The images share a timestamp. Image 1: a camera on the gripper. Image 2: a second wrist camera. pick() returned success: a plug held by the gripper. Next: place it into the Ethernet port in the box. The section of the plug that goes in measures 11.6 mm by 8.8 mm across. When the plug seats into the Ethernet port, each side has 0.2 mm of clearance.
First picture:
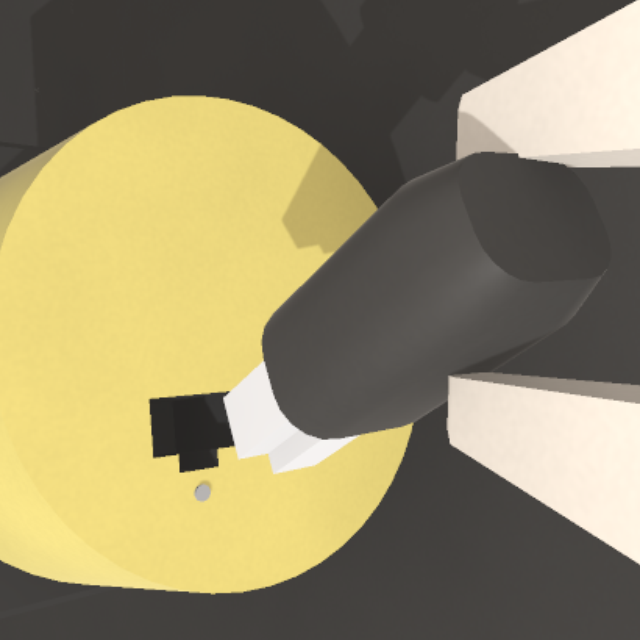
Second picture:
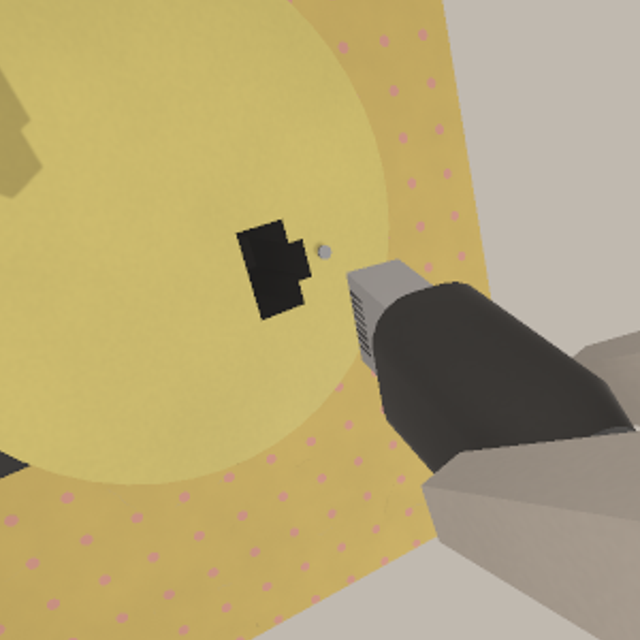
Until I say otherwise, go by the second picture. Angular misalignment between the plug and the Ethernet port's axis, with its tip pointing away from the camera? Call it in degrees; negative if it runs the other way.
+11

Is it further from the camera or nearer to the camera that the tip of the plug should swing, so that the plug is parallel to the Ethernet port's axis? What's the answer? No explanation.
Nearer

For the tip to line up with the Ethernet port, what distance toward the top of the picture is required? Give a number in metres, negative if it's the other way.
+0.0023

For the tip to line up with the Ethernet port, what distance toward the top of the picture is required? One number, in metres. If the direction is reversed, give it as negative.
+0.0023

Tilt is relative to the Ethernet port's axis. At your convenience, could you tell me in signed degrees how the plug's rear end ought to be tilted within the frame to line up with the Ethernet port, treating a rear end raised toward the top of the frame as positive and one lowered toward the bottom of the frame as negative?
+16°

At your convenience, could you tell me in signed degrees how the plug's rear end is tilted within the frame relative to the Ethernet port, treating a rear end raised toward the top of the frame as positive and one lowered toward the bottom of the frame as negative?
-16°
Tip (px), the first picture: x=280, y=420
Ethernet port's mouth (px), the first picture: x=196, y=423
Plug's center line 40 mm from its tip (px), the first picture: x=502, y=243
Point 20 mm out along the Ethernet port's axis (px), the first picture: x=296, y=409
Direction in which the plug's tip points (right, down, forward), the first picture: [-0.58, 0.46, 0.67]
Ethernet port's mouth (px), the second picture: x=271, y=270
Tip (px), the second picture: x=378, y=309
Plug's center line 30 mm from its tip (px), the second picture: x=503, y=422
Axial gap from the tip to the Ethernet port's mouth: 0.0211 m
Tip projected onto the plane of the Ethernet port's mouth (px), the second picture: x=284, y=290
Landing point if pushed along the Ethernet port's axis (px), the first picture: x=173, y=434
